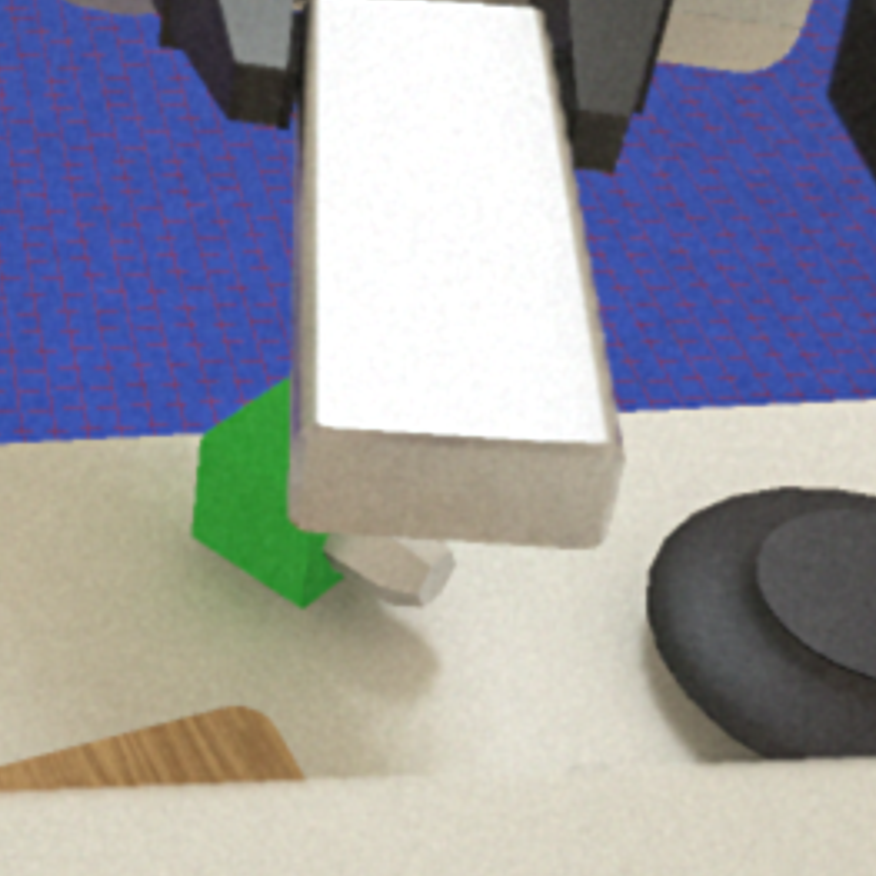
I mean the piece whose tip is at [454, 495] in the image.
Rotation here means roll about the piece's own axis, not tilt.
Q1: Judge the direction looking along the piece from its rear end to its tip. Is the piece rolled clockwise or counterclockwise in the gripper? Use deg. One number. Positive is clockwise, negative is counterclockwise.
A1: +4.1
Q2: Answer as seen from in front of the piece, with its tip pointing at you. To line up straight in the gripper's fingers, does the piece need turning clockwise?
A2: yes
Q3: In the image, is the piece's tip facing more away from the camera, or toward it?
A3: toward
